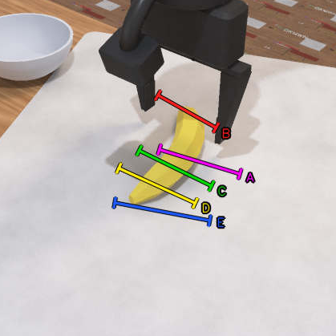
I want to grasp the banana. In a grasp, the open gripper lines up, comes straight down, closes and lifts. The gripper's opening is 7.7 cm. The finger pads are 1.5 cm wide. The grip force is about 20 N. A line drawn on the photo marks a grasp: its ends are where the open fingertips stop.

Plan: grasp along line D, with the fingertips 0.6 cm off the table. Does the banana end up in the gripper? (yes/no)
yes
